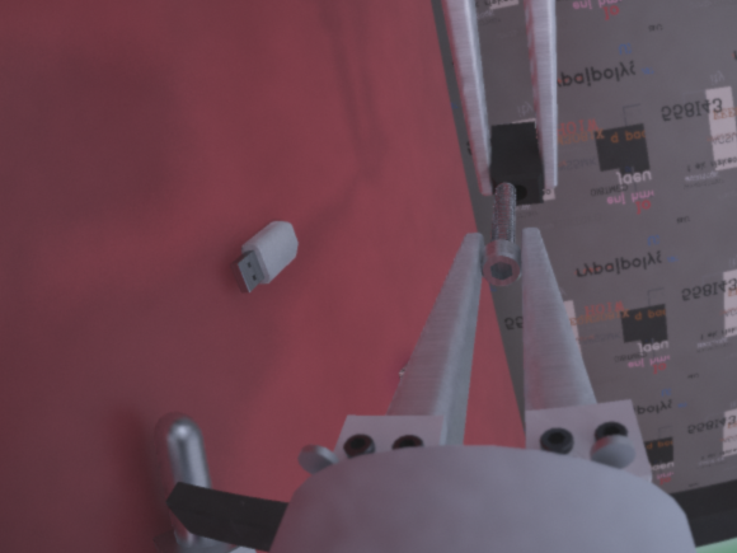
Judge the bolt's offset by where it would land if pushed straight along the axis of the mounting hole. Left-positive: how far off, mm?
4 mm
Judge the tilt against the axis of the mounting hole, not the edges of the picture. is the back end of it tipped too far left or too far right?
left
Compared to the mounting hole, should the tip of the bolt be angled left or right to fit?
Left.
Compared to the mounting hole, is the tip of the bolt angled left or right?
Right.
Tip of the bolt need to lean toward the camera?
Yes
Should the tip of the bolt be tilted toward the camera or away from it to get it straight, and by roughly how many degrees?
Toward the camera, 18°
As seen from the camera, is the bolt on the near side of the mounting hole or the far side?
near
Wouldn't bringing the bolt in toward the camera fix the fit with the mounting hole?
No
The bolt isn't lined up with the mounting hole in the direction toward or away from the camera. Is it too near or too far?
Too near
